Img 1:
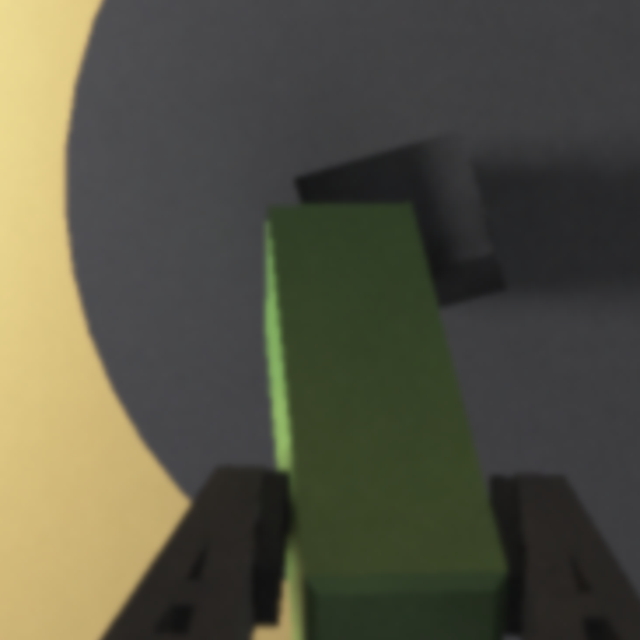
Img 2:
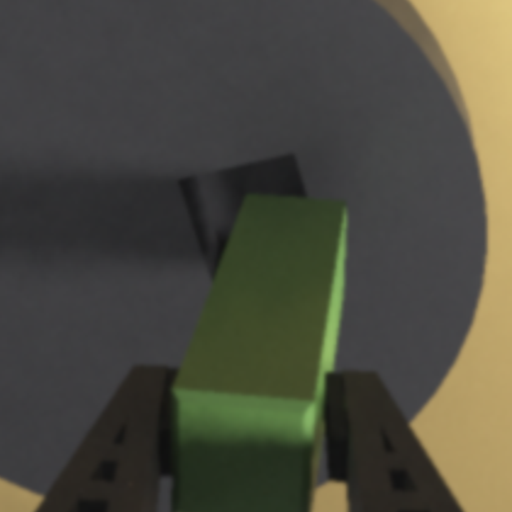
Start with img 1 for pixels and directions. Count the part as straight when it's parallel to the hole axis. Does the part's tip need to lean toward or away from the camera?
It needs to lean away from the camera.
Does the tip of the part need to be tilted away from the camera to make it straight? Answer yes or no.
yes
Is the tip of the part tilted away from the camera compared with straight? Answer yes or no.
no
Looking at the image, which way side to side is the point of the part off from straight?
Left
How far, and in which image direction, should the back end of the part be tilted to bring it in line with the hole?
2° to the left
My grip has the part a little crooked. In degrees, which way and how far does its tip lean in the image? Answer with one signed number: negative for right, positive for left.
2°
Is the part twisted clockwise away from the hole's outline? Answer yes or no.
Yes
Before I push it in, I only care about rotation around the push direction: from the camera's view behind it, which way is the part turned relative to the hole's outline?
Clockwise
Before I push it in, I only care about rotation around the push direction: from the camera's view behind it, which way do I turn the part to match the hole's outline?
Counterclockwise
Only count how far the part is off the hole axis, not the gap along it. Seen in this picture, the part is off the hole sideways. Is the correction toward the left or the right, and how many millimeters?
Toward the right, 7.0 mm
